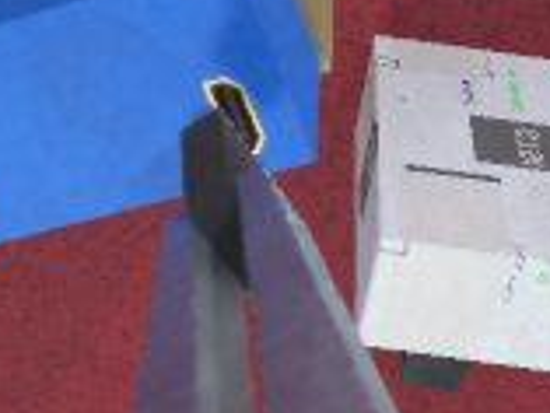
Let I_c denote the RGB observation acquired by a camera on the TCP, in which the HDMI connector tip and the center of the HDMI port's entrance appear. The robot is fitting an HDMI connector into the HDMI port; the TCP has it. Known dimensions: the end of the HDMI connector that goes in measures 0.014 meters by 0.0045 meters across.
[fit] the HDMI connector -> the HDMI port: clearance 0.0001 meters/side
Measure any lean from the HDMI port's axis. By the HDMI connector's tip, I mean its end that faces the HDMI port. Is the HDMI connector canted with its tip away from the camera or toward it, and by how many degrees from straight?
Tip away from the camera, 13°
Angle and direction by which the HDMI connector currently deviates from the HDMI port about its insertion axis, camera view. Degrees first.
12° counterclockwise
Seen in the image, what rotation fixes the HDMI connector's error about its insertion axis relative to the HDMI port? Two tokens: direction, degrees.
clockwise 12
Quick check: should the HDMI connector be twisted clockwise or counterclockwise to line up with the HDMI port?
clockwise
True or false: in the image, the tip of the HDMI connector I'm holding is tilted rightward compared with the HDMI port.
False
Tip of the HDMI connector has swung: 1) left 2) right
1
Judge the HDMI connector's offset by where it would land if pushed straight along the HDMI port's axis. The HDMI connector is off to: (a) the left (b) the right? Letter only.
a
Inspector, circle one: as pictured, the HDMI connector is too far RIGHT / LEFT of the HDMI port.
Left
